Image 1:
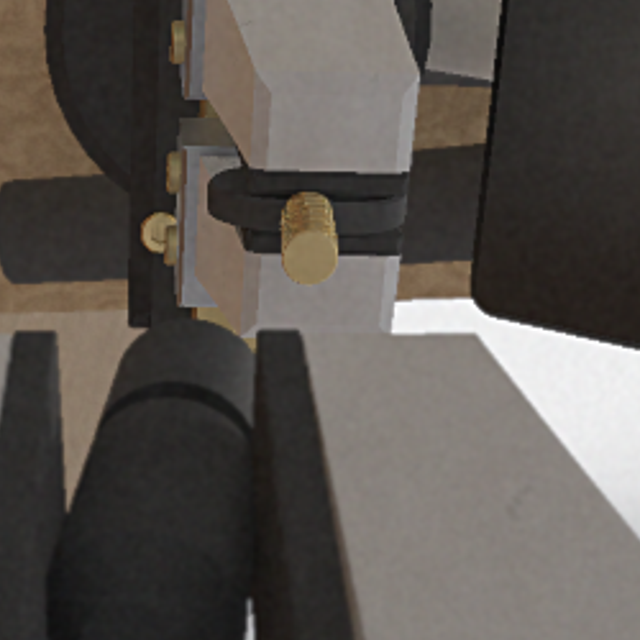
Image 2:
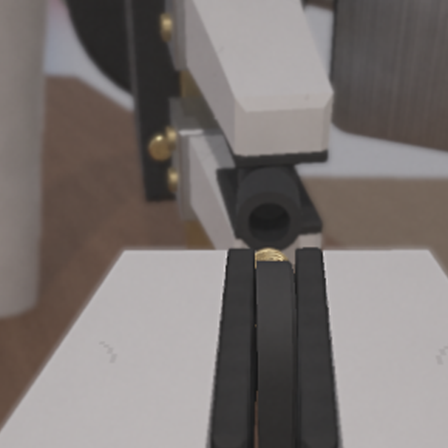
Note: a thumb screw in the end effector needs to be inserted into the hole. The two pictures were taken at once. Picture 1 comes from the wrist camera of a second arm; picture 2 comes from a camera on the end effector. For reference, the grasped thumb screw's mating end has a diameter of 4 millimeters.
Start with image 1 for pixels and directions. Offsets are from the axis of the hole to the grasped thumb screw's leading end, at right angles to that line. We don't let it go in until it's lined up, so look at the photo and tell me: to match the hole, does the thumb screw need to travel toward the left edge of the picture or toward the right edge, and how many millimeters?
Toward the left edge, 6.2 mm

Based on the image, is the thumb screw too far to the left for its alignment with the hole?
No
